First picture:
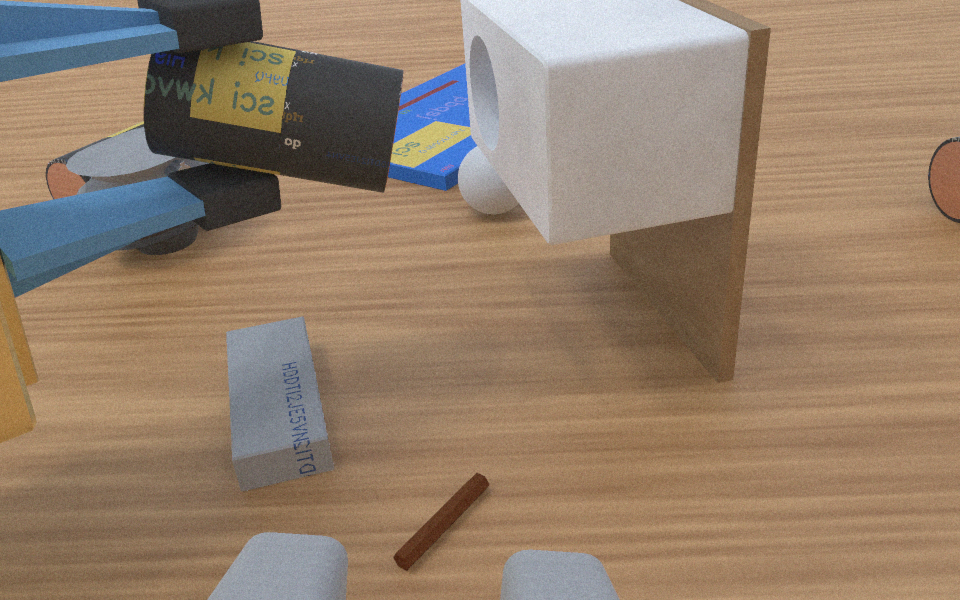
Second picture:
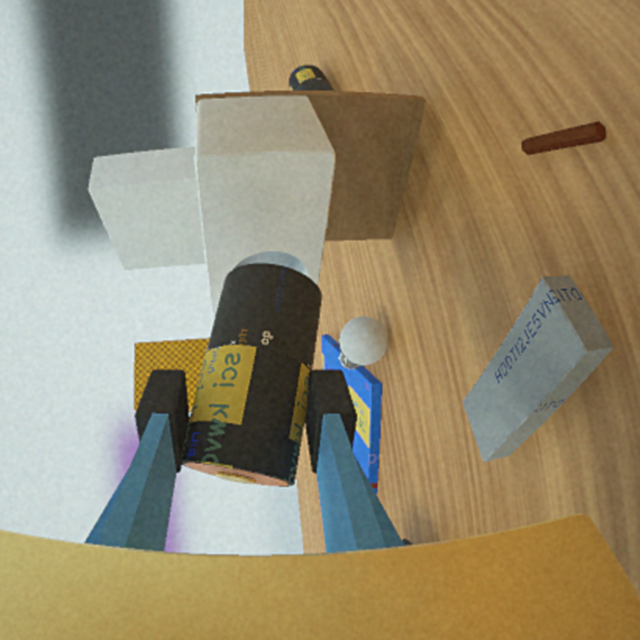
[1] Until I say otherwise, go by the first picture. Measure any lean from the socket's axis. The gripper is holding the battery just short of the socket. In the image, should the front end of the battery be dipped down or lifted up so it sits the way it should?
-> up
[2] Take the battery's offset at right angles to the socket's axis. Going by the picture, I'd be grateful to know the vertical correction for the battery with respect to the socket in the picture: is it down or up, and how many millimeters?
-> Up, 6.9 mm
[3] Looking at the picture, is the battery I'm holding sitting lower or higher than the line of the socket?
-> lower
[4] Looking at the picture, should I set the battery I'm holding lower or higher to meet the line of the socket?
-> higher
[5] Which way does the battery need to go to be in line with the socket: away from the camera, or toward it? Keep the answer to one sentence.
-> It needs to go away from the camera.
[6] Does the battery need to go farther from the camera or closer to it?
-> Farther from the camera, by 27.7 mm.
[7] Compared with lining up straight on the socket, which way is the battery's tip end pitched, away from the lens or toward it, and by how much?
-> Toward the lens, 6°
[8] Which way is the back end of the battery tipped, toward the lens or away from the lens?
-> Away from the lens
